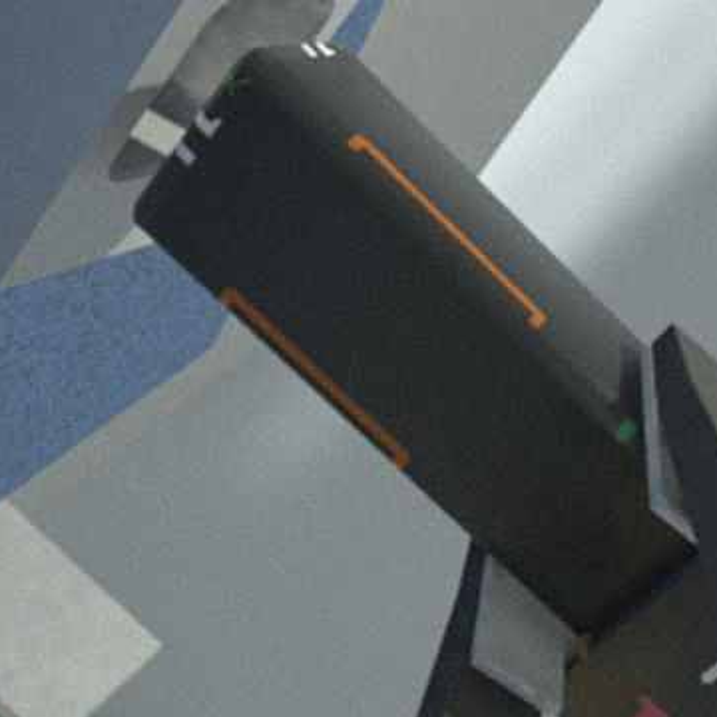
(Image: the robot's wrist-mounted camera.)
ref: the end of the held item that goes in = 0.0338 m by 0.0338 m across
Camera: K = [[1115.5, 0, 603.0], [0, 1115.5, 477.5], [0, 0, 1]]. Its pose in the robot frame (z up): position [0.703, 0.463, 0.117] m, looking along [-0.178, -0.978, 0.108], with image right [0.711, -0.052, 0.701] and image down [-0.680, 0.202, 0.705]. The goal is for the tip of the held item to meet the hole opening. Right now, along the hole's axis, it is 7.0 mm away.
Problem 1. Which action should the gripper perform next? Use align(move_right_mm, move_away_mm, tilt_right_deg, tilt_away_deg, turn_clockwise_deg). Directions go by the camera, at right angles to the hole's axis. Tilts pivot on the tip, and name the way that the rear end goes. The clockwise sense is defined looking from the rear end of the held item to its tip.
align(2.9, 5.9, -1, -2, -2)

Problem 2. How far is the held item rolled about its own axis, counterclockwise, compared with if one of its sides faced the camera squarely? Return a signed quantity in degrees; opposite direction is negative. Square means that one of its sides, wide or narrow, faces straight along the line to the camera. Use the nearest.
24

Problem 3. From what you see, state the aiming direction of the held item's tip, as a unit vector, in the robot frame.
[-0.01, 0.04, -1.00]

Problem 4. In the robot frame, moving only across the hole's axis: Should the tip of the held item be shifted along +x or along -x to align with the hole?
+x

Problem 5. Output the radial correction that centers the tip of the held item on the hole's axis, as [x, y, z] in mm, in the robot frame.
[1.8, -6.3, 0.0]

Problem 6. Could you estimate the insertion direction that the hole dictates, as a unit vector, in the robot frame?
[0.00, 0.00, -1.00]
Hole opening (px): [226, 87]
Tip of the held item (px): [236, 124]
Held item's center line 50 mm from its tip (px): [477, 357]
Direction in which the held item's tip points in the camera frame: [-0.71, -0.69, -0.15]
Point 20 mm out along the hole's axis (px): [320, 181]
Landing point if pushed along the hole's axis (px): [202, 90]
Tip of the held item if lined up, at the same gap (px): [259, 120]
